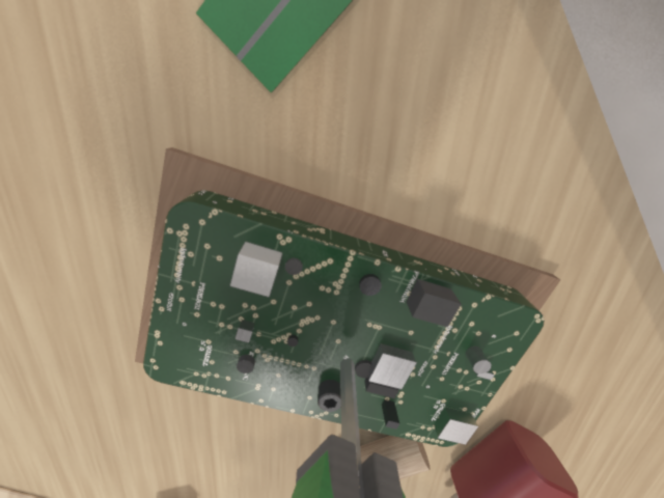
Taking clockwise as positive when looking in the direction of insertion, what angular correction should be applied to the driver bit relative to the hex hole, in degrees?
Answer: -14°
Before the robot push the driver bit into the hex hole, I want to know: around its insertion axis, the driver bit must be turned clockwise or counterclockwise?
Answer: Counterclockwise
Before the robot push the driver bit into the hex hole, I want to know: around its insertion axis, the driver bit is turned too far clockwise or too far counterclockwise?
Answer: Too far clockwise
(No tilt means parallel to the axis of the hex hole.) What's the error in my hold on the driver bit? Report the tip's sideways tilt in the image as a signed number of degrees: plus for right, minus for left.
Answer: 2°
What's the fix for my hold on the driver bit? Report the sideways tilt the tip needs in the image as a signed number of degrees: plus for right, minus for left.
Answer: -2°
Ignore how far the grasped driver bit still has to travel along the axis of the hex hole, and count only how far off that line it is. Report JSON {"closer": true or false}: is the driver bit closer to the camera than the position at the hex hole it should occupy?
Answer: {"closer": true}
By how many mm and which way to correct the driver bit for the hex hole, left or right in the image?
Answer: 6 mm left
